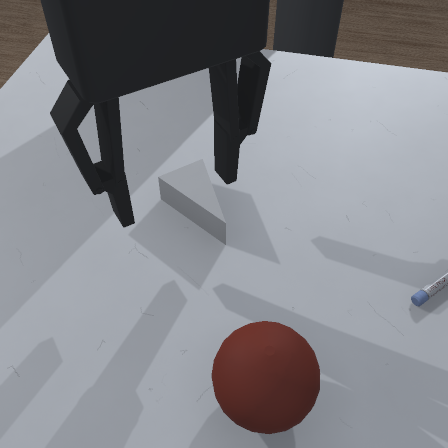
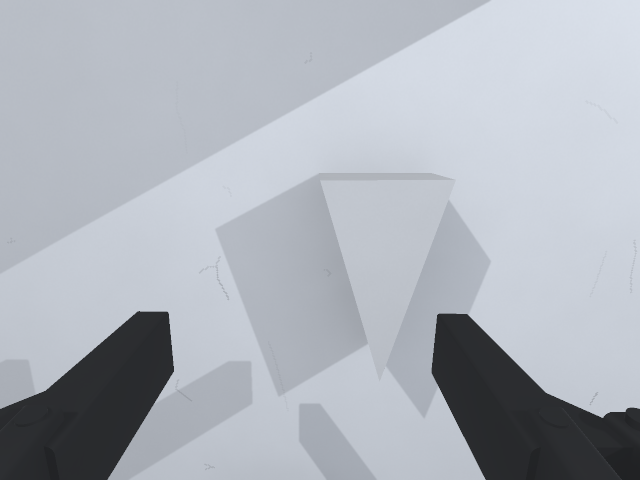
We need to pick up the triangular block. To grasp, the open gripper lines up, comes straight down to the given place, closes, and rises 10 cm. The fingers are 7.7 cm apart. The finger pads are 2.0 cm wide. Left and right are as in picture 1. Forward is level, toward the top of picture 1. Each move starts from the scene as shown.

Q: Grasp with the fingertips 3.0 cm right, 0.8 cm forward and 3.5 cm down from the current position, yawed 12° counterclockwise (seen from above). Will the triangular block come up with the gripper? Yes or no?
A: Yes

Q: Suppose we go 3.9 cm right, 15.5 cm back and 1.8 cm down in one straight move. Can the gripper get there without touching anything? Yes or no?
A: No

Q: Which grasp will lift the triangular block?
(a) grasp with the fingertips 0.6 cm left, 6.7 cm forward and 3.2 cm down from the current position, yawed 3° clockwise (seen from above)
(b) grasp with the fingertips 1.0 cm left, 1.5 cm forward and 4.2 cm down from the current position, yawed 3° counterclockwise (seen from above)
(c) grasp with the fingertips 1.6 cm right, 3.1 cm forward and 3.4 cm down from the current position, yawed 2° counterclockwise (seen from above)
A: (c)

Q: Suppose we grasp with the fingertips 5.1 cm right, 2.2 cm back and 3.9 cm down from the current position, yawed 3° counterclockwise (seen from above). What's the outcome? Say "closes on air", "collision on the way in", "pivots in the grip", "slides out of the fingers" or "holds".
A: closes on air
